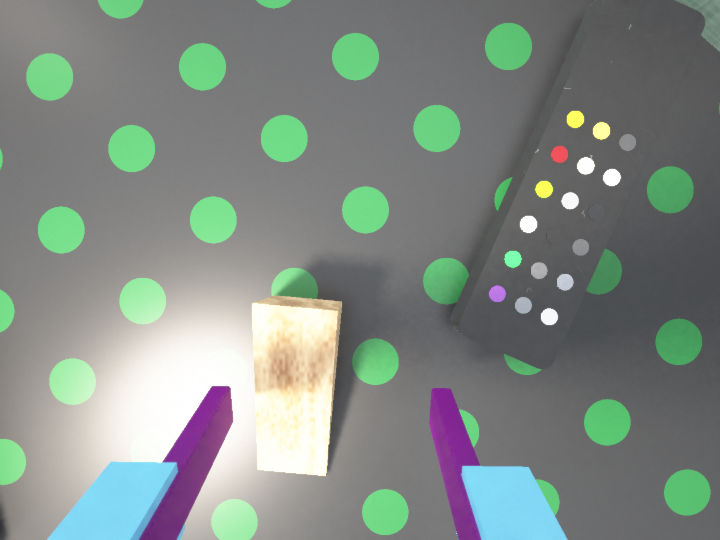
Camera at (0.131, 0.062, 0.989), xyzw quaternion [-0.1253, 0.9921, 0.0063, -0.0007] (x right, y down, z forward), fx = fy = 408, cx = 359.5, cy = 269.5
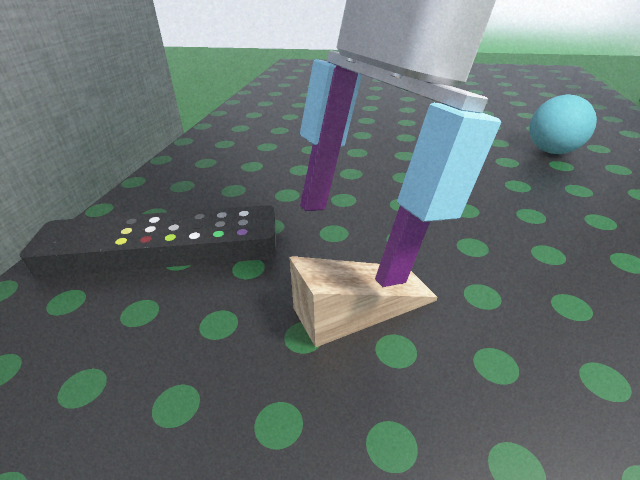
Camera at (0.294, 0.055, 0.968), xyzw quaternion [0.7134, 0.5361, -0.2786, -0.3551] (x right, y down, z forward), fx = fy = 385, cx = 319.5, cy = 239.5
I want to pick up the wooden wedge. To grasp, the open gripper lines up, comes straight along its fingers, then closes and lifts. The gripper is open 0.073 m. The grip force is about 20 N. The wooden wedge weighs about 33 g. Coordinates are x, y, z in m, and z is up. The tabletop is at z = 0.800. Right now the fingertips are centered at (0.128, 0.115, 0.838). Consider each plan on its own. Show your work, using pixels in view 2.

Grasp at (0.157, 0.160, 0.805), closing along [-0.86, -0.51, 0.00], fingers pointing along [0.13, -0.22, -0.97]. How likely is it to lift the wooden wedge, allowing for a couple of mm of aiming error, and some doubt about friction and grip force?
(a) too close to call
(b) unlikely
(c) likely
Open fingertips: (383, 273) and (496, 335)
Their height above the table: 0.005 m
Way in: a finger hits the wooden wedge at (376, 263).
Answer: b

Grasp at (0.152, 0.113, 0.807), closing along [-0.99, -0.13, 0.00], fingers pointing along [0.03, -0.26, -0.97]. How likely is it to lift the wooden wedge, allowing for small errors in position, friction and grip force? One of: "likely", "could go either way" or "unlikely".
Open fingertips: (328, 271) and (388, 360)
Their height above the table: 0.007 m
Way in: clear.
The fingers overlap it by 0.019 m from their tips.
Width at the pads: 0.031 m
Once gripped, the pads press on it head-on.
Weight: about 33 g
Center of mass: (349, 294)
The pads can hold that.
Answer: likely

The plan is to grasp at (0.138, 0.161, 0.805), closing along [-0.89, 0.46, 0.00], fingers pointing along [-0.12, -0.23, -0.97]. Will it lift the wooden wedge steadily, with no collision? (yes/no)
Open fingertips: (420, 324) and (420, 245)
Their height above the table: 0.005 m
Way in: clear.
The fingers overlap it by 0.005 m from their tips.
They meet a corner or a slope.
That's too steep for friction to hold.
Answer: no

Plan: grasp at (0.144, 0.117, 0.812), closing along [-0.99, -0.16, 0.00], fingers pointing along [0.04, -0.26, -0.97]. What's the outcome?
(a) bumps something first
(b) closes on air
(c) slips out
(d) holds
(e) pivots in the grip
Open fingertips: (329, 257) and (392, 338)
Their height above the table: 0.012 m
Way in: clear.
The fingers overlap it by 0.013 m from their tips.
Width at the pads: 0.031 m
Once gripped, the pads press on it head-on.
Weight: about 33 g
Center of mass: (349, 294)
The pads can hold that.
Answer: d
